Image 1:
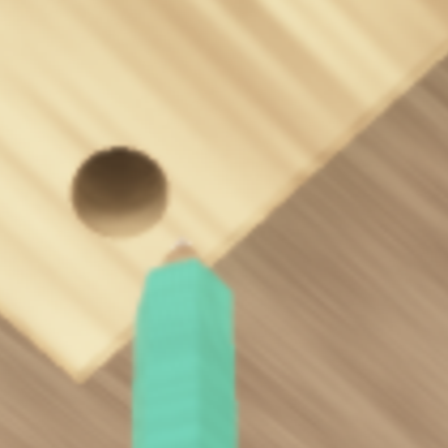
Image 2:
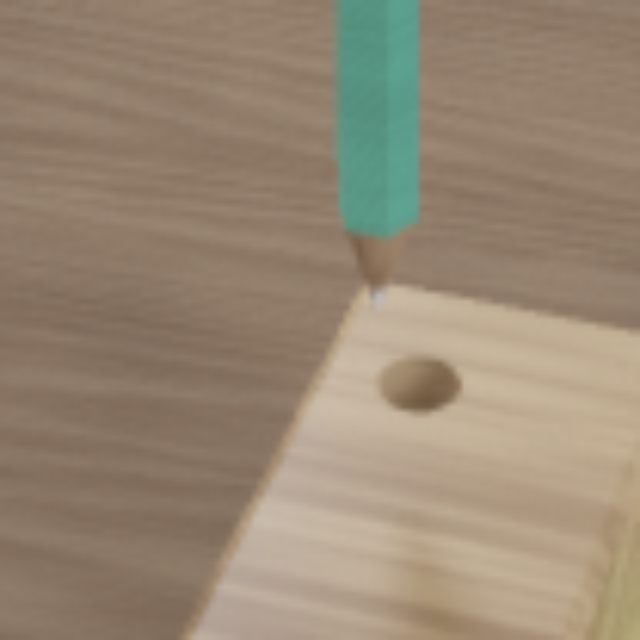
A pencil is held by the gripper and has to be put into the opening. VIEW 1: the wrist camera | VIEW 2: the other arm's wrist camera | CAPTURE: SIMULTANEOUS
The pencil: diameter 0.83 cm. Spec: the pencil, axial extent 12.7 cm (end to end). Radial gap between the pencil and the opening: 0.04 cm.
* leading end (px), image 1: [182, 243]
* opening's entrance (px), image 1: [119, 193]
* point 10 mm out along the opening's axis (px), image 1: [118, 239]
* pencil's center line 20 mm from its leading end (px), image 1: [183, 348]
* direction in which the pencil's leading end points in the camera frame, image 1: [0.01, -0.51, 0.86]
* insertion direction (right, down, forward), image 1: [0.01, -0.51, 0.86]
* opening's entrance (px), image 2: [419, 384]
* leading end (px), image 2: [377, 305]
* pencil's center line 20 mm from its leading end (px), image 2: [377, 140]
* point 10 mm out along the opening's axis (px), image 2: [420, 309]
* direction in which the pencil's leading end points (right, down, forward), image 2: [0.00, 0.69, 0.72]
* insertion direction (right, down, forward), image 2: [0.00, 0.69, 0.72]
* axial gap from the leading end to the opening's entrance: 13.6 mm
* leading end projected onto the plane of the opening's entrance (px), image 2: [377, 407]
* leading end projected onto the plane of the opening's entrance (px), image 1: [182, 179]

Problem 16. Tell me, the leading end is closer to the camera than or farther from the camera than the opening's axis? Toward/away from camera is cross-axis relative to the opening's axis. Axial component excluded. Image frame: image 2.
closer

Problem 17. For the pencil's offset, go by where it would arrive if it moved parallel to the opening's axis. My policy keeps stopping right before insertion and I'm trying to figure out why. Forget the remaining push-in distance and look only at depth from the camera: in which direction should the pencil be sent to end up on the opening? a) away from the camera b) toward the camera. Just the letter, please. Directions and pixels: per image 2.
a

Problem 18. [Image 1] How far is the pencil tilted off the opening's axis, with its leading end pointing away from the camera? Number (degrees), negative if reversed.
0.0

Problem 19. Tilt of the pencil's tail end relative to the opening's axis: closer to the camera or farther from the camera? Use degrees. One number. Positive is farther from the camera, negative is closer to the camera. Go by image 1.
0.0
